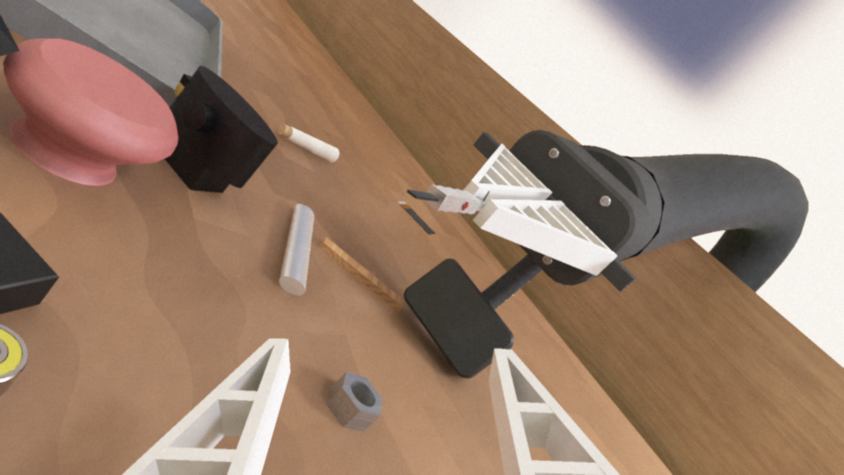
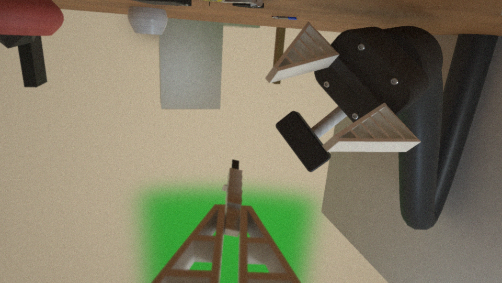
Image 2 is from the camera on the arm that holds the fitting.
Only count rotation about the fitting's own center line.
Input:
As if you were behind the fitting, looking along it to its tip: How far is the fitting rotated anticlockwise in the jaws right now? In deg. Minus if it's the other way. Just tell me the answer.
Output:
-11
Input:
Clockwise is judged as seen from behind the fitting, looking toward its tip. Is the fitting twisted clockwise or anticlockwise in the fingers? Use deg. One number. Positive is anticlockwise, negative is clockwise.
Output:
-11
